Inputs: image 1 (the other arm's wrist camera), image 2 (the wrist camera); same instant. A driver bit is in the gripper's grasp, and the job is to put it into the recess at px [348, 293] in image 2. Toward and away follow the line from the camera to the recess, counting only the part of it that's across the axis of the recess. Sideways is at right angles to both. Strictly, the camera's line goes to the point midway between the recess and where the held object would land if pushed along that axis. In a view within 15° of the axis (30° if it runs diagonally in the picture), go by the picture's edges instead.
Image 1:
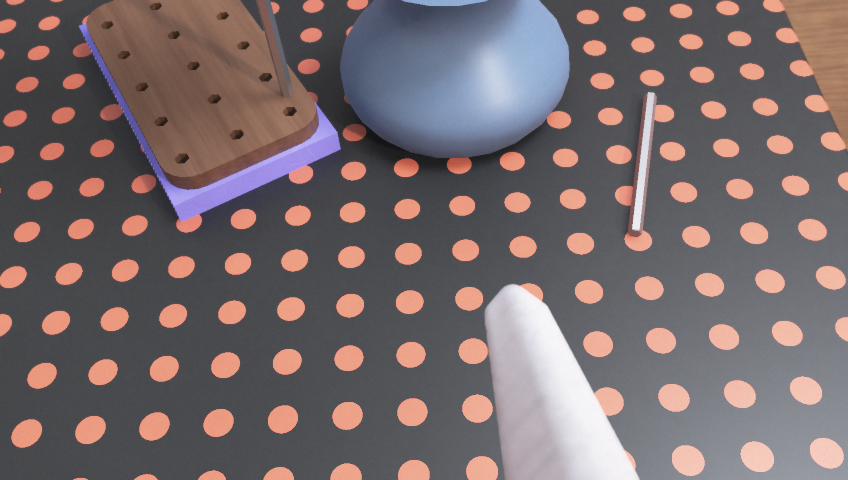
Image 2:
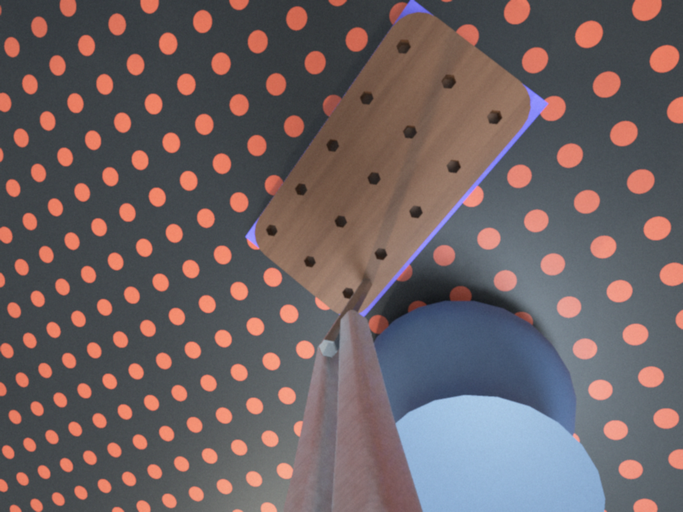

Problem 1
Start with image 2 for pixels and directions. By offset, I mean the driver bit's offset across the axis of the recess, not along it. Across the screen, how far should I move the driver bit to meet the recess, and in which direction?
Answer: 4.7 mm to the left
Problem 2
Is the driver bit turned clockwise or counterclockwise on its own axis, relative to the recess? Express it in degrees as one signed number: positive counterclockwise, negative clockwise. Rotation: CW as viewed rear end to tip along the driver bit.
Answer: 0
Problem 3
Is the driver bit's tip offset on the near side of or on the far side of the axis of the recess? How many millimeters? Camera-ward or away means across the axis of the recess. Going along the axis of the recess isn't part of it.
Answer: 8.5 mm to the near side
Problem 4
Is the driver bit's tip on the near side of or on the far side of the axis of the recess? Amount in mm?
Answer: 8.5 mm to the near side
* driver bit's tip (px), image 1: (287, 94)
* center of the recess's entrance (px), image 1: (289, 111)
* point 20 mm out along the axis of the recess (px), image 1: (279, 73)
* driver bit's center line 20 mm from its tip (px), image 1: (277, 55)
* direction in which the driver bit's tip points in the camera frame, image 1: [0.06, 0.60, 0.80]
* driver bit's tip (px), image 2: (366, 283)
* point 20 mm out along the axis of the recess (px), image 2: (339, 306)
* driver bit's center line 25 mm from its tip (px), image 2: (357, 299)
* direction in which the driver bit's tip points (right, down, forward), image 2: [0.20, -0.16, 0.96]
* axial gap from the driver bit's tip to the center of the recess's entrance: 0.2 mm
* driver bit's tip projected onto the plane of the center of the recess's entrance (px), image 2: (366, 283)
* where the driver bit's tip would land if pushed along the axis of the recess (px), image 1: (287, 94)
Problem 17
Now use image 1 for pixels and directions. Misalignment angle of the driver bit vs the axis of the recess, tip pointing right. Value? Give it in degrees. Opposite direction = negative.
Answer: 1
